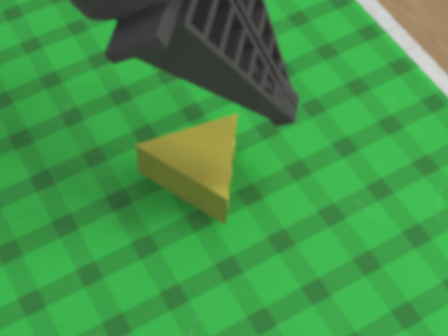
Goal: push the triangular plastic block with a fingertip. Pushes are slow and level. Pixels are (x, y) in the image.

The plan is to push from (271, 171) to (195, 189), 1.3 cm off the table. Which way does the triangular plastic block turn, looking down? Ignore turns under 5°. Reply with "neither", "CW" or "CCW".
CW
